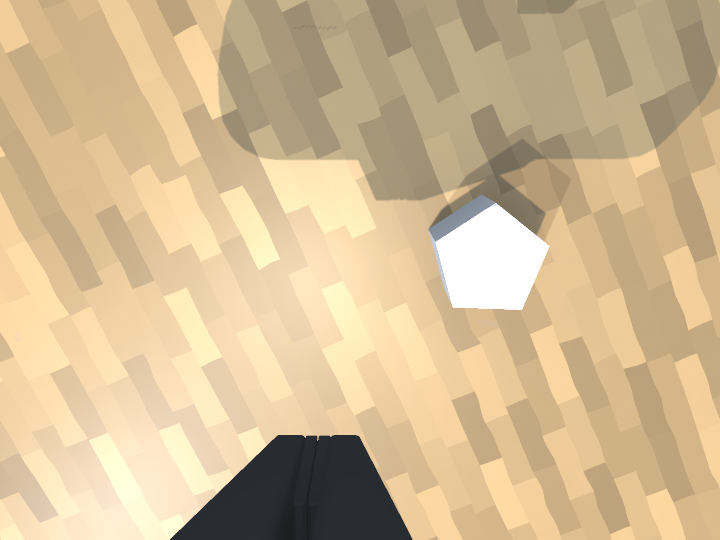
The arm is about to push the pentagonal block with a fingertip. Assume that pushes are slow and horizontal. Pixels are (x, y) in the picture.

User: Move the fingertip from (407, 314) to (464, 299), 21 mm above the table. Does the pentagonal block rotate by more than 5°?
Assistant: Yes.
